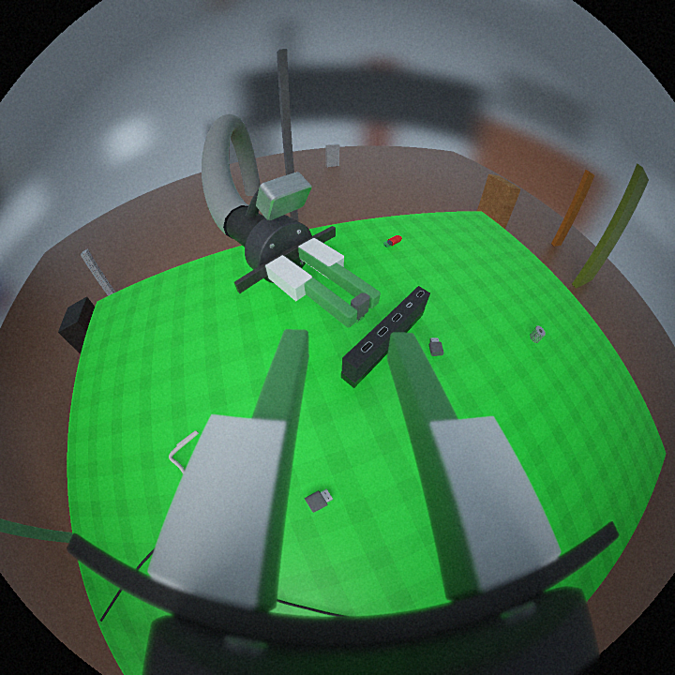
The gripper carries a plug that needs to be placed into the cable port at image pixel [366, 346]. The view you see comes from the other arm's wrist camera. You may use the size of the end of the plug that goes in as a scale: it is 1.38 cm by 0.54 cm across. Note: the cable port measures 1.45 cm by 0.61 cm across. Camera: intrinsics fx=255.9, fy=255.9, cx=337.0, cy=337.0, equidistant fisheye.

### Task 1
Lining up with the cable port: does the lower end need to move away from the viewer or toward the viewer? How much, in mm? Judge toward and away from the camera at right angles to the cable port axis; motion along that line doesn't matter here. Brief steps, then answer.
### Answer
Lower end at (358, 318), cable port at (366, 346)
Gap along the axis ≈ 53.3 mm
Pushed straight in, it lands at (355, 350)
Its miss has a component of 5.4 px toward the viewer
Scale that way ≈ 0.76 px/mm
Offset = 5.4 / 0.76 = 7.1 mm
So: 7.1 mm away
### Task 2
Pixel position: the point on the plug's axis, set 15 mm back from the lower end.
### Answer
(359, 307)
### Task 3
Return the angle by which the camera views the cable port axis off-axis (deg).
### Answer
34
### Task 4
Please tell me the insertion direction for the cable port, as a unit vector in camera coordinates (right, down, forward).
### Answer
[-0.01, 0.58, 0.81]
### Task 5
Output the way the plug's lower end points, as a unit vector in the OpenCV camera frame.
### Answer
[0.00, 0.62, 0.78]
